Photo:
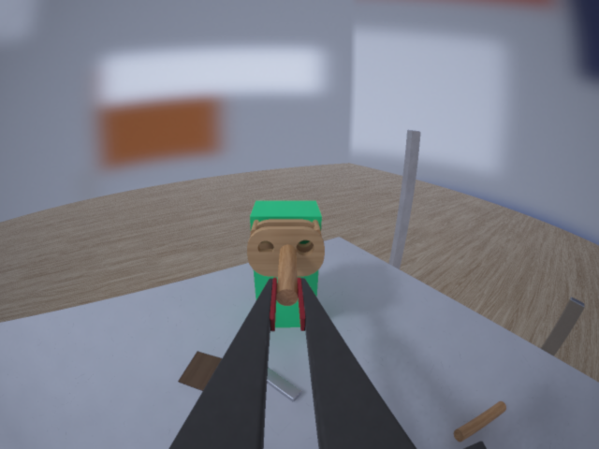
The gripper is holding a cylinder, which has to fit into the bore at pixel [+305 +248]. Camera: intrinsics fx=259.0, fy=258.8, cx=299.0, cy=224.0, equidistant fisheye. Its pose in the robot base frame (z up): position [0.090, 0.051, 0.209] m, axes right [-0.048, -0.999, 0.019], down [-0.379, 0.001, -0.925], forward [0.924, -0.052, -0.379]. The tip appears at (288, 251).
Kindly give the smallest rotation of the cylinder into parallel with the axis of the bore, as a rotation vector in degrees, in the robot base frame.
[0, 0, 1]
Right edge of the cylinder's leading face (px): (296, 251)
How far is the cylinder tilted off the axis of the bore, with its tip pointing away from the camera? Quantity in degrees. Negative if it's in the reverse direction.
0
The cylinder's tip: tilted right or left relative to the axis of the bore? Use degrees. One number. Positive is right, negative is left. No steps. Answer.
+1
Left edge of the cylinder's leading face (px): (279, 252)
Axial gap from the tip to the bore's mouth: 3 mm
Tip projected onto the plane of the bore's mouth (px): (288, 250)
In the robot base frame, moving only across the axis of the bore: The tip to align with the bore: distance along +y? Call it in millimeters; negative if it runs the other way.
-14
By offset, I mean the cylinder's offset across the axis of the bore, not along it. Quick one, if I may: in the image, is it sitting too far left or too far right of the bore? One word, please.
left
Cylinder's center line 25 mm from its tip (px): (287, 269)
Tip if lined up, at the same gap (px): (305, 249)
